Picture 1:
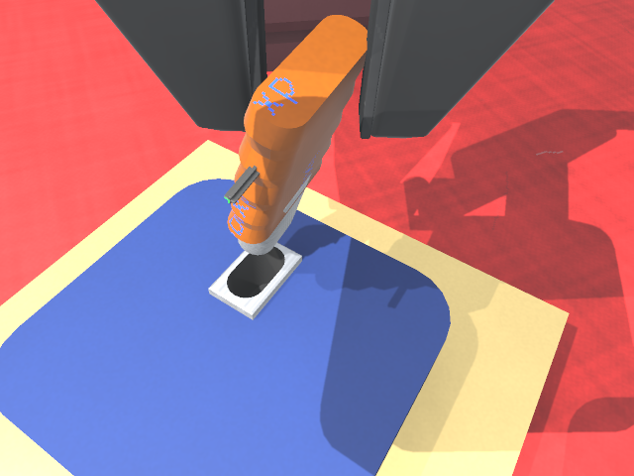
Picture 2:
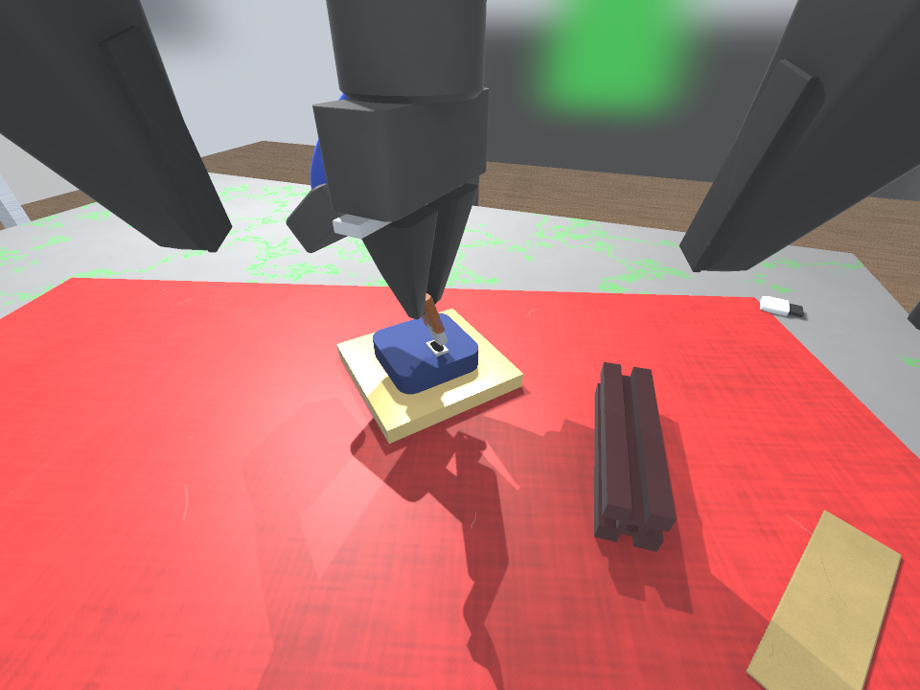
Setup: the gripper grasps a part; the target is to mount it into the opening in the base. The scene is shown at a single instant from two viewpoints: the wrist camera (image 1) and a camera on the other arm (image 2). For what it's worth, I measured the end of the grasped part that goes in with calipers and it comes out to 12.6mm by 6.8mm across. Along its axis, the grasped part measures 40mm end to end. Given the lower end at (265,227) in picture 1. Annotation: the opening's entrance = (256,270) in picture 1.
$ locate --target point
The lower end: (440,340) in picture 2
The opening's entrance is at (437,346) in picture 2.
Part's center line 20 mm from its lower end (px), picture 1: (284,165)
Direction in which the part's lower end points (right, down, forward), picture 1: [-0.23, 0.43, 0.87]
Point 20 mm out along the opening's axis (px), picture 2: (436,322)
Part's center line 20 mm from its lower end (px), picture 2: (431,318)
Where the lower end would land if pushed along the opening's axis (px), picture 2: (441,349)
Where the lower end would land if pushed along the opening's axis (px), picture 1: (267,252)

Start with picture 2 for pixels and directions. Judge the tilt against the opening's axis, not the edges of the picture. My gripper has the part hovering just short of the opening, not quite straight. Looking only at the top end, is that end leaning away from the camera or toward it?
Toward the camera.

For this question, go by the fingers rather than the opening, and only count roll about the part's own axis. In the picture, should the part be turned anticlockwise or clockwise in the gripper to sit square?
anticlockwise

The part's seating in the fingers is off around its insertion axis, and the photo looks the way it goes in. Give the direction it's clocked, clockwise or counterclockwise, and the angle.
clockwise, 29°

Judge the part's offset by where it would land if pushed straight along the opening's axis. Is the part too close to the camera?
Yes.

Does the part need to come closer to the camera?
No.

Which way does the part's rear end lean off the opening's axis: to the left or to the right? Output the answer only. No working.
Left

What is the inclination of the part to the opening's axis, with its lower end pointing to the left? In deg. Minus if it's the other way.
-17

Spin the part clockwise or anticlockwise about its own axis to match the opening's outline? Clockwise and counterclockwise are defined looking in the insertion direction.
Clockwise
